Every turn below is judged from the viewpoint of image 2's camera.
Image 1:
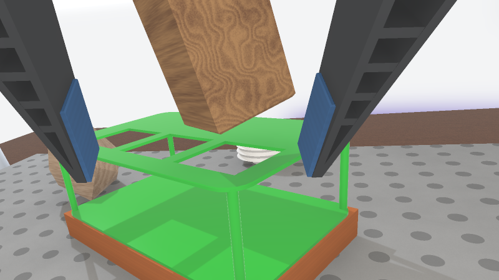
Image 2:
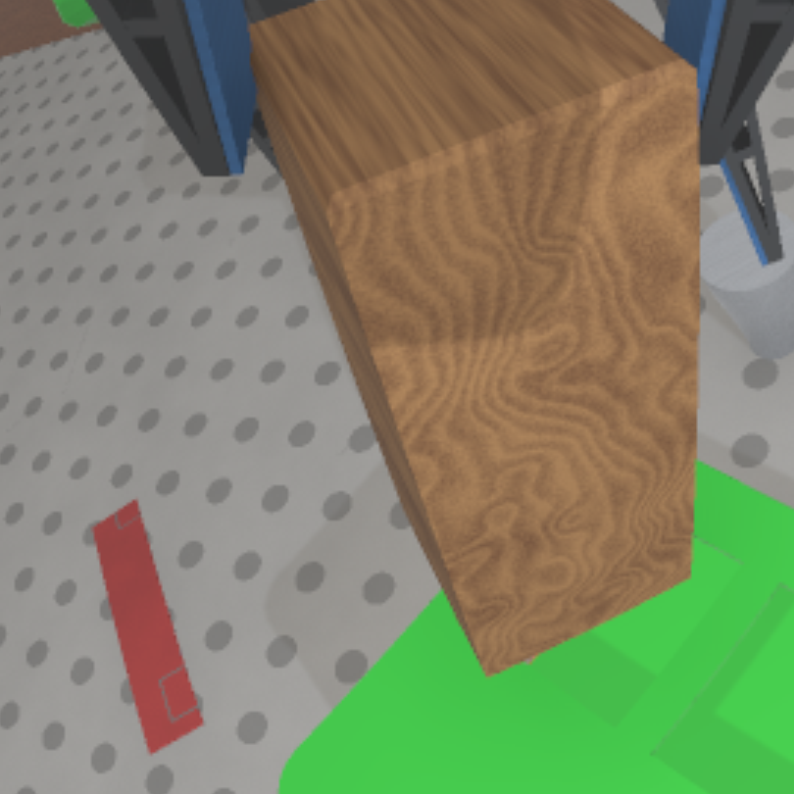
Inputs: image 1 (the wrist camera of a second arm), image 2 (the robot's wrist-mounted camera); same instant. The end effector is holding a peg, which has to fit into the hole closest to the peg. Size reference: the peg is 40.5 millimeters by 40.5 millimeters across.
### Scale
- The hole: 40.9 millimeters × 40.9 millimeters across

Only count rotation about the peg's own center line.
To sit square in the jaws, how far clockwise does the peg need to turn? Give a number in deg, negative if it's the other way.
22.4
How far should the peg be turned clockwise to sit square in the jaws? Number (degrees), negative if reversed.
22.4
